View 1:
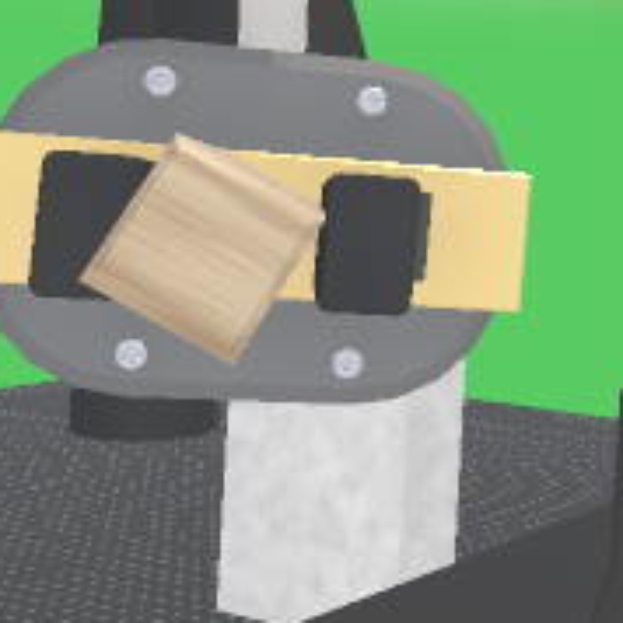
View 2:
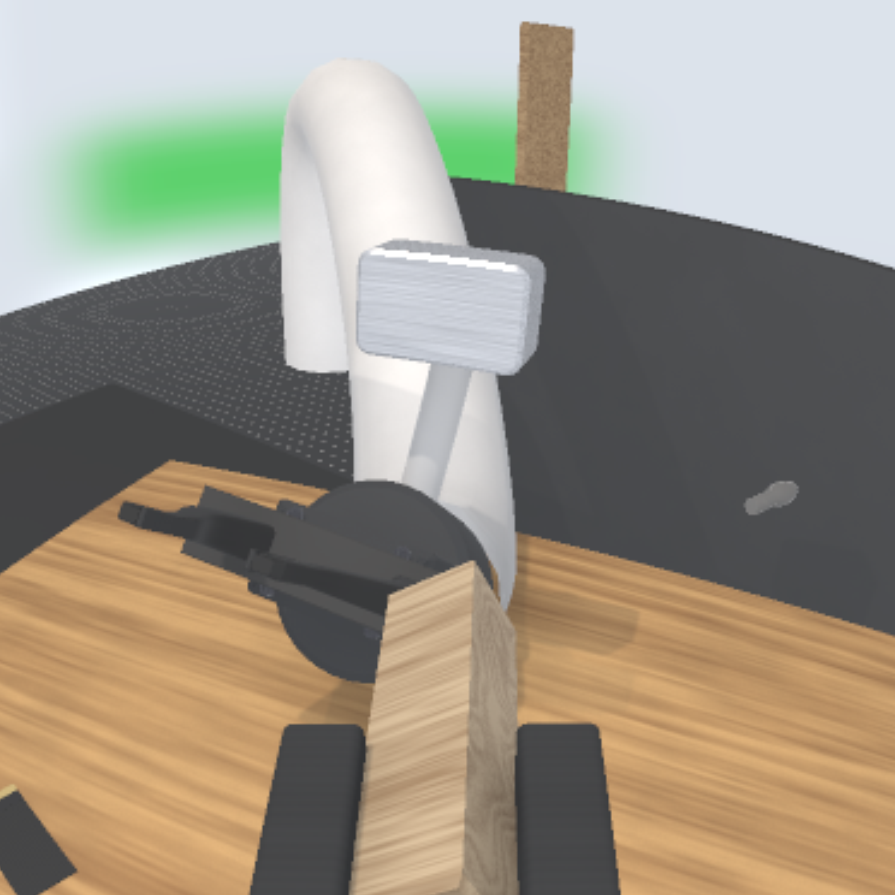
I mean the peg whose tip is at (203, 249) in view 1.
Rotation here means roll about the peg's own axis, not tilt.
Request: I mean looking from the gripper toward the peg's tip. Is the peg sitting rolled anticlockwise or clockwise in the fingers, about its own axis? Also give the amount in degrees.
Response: Anticlockwise, 26.3°
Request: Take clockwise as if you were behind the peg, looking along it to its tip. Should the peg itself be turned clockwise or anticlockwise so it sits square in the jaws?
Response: Clockwise
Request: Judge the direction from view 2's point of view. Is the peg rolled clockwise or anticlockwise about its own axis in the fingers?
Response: Anticlockwise
